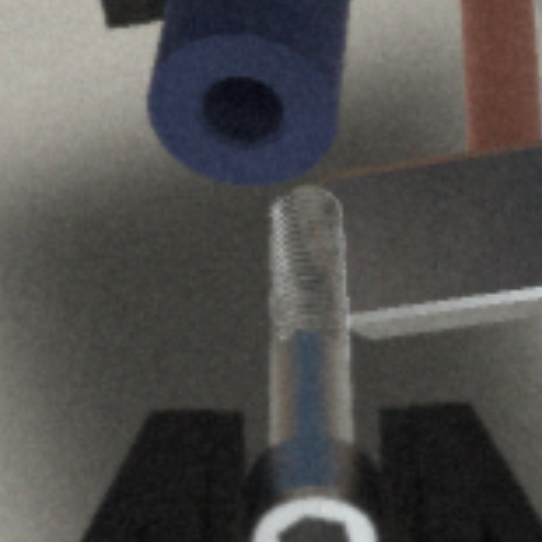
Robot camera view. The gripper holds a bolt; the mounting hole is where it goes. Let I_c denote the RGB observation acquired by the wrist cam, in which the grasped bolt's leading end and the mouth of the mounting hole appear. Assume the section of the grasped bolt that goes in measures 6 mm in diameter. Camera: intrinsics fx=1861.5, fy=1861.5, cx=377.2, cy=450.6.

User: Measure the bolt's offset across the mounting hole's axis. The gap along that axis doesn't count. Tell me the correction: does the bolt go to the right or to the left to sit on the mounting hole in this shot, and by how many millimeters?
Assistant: To the left, 6.3 millimeters
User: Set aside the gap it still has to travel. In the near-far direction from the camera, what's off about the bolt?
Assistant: It's too far from the camera.
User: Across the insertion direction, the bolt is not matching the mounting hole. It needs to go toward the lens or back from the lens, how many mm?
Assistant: Toward the lens, 1.8 mm.
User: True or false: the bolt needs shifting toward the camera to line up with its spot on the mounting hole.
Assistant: True
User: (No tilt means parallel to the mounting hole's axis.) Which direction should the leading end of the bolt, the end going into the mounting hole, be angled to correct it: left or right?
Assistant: right
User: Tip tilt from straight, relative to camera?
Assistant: 7° away from the camera.
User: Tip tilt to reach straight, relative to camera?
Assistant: 7° toward the camera.
